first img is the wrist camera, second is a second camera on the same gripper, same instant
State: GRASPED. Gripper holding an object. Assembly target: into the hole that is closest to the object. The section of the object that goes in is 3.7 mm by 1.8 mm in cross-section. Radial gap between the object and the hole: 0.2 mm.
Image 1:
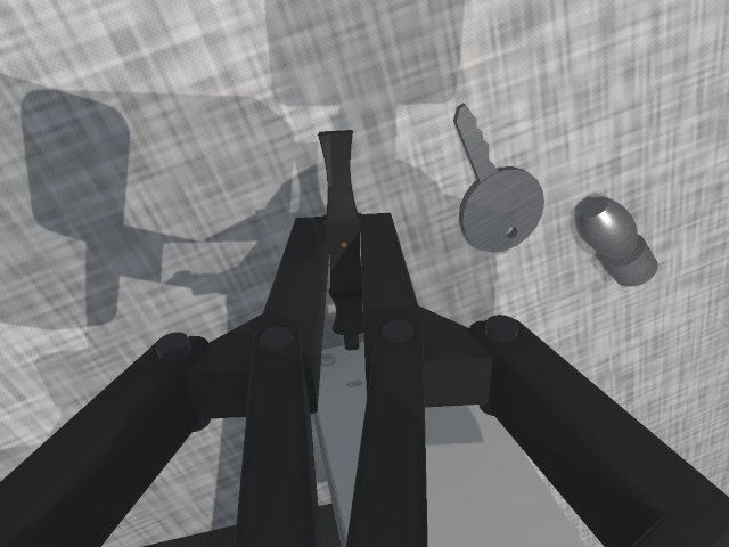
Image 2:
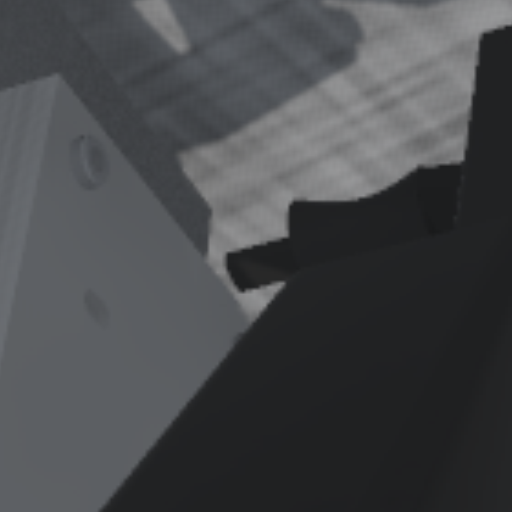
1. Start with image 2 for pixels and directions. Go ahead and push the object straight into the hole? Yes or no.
No. Roll the object 13° counterclockwise, as seen from its tail end. Then push it straight in.
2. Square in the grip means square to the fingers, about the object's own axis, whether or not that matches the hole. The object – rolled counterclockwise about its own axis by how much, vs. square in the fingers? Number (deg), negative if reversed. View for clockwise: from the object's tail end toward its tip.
0
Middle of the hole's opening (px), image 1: (354, 383)
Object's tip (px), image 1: (352, 347)
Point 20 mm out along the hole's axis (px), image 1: (350, 321)
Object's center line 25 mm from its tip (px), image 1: (345, 260)
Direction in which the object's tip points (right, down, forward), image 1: [0.05, 0.87, 0.49]
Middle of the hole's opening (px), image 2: (97, 309)
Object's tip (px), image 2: (233, 273)
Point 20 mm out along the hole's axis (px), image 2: (329, 247)
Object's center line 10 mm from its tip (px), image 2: (351, 241)
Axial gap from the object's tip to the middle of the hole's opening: 11.8 mm
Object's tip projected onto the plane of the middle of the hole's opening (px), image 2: (97, 309)
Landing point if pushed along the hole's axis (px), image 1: (354, 383)
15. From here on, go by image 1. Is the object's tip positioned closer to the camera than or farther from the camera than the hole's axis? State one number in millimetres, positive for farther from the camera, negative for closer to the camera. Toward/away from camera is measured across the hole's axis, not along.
0.1
